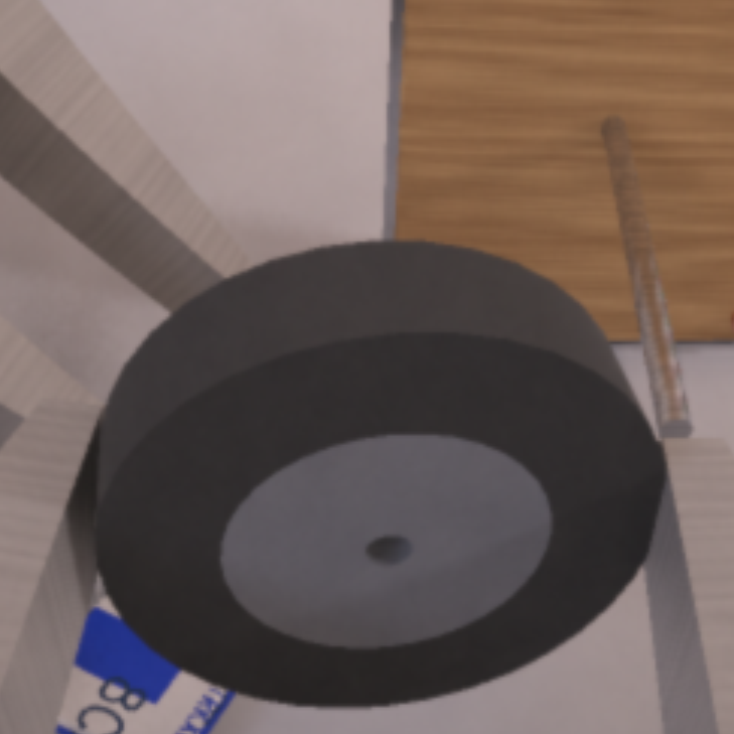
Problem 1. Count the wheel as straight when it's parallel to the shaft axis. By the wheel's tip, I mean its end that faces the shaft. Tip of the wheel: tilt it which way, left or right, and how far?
12° to the right

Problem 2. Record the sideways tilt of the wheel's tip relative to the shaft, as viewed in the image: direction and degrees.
Left, 12°

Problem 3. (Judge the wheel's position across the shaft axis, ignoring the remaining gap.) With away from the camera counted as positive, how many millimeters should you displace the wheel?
10.1 mm

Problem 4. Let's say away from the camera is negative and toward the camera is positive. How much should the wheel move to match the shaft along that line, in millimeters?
-10.1 mm

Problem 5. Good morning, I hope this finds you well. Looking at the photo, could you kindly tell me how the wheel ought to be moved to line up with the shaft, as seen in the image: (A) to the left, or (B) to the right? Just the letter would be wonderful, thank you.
B

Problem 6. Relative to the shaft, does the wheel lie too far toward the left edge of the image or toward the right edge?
It lies too far toward the left edge.

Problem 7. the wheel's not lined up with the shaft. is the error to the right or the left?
to the left
